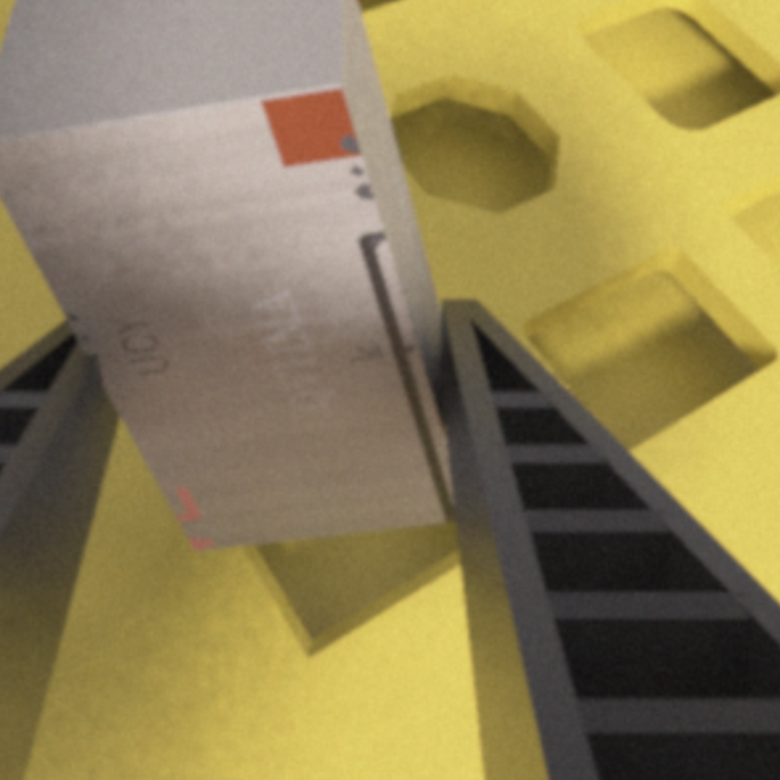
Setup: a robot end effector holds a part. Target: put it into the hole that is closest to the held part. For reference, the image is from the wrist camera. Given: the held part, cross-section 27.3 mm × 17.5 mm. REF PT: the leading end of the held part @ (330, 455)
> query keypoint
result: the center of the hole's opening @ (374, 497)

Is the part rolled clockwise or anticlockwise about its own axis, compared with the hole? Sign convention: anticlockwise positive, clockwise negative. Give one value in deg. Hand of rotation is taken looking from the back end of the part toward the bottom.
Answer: -33

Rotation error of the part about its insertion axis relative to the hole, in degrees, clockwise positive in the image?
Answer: +33

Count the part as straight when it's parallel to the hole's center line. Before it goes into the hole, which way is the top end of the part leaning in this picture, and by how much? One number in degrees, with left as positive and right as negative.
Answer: 21°

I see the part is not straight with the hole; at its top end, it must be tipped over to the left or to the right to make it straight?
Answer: It must be tipped to the right.

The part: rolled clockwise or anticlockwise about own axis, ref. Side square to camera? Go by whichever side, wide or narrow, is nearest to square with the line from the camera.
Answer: clockwise

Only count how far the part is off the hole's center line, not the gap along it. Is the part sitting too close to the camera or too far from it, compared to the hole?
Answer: Too close
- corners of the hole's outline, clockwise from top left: (226, 486), (424, 382), (517, 508), (314, 632)
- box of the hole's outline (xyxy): [226, 382, 517, 632]
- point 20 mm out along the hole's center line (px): (407, 402)

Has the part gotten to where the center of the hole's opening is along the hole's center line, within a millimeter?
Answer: no
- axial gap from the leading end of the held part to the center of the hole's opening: 17 mm
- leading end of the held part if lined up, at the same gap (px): (402, 418)
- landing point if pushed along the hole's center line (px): (306, 534)
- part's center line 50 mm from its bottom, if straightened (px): (429, 126)
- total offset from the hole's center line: 9 mm
